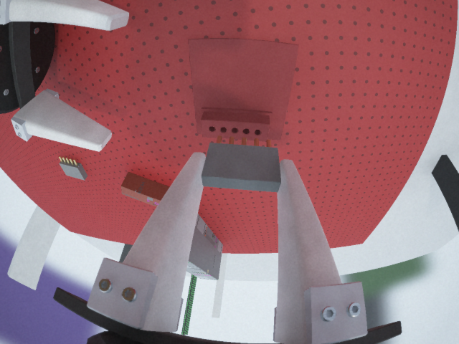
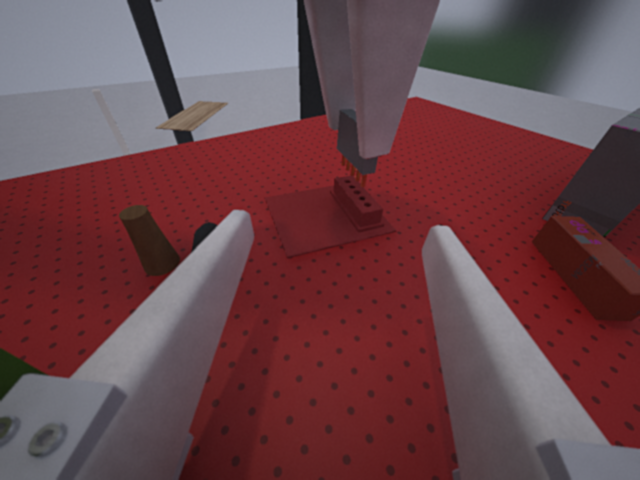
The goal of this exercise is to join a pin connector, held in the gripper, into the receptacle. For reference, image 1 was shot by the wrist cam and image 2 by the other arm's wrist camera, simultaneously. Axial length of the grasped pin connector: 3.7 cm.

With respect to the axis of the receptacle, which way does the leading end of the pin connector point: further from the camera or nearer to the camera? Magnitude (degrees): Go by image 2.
Nearer, 1°

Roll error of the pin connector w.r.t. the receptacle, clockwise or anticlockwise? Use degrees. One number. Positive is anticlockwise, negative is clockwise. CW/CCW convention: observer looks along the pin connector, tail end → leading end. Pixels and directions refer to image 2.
0

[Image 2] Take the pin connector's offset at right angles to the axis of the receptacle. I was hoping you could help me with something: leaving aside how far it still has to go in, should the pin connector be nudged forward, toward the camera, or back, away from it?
forward
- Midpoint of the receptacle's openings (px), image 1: (234, 130)
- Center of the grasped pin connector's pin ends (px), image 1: (244, 139)
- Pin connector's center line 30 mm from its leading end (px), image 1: (241, 174)
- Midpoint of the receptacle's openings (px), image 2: (357, 192)
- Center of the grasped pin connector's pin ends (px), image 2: (352, 174)
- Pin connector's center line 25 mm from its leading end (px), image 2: (357, 139)
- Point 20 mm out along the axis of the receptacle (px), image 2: (360, 166)
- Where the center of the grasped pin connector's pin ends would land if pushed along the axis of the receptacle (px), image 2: (350, 187)
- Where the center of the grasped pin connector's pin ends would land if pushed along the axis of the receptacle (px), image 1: (244, 129)
